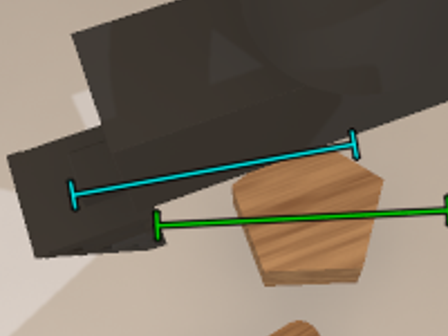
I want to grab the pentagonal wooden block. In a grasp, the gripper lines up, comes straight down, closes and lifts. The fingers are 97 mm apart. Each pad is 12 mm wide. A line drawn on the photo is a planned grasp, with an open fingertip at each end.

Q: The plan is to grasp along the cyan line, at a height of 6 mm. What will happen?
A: A finger catches its edge, and pushes it aside.
